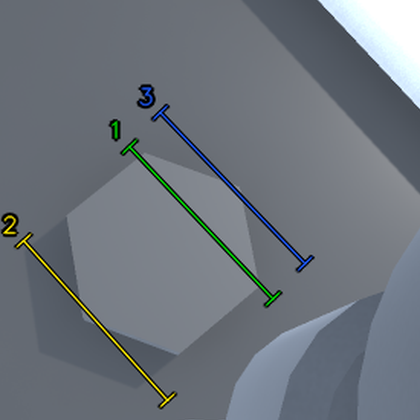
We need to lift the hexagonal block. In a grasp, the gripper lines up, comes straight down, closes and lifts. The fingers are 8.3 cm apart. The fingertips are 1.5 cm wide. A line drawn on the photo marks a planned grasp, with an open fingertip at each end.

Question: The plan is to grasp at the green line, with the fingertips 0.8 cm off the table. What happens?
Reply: It's held firmly, and lifts cleanly.
